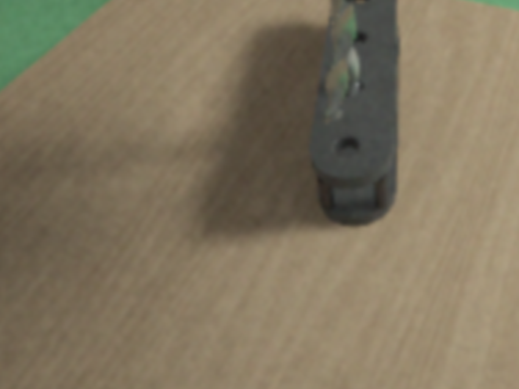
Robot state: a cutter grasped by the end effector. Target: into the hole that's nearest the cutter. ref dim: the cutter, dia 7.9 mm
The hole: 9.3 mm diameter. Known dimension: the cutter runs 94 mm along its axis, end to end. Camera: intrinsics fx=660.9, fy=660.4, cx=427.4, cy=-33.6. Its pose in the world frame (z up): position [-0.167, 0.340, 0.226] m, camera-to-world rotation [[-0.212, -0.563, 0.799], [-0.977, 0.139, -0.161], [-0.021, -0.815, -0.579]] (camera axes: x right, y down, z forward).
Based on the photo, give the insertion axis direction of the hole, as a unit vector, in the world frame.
[0.00, 0.00, -1.00]

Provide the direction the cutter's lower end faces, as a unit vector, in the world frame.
[-0.17, 0.22, -0.96]

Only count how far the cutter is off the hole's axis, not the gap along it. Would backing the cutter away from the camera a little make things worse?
No

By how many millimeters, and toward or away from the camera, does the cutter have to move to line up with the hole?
3.4 mm away from the camera.

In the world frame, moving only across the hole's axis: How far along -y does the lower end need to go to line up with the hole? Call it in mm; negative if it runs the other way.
3.3

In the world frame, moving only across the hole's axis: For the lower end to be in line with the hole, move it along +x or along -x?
+x

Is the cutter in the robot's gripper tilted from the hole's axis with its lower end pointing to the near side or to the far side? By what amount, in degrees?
near side, 10 degrees

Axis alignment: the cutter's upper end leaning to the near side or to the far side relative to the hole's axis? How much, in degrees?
far side, 10 degrees

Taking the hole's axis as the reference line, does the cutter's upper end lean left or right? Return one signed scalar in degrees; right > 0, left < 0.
13

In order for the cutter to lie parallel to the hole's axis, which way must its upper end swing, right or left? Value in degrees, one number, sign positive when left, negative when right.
13

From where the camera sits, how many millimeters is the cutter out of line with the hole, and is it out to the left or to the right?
3.4 mm, to the left

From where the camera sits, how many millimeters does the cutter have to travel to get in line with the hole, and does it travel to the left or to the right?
3.4 mm, to the right
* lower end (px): (332, 117)
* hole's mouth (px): (345, 146)
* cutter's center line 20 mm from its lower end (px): (338, 68)
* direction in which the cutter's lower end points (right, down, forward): [-0.16, 0.91, 0.38]
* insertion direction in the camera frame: [0.02, 0.81, 0.58]
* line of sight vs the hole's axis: 40 degrees
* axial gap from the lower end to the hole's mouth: 20.3 mm
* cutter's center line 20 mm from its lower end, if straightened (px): (325, 76)
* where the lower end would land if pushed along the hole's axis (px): (337, 155)
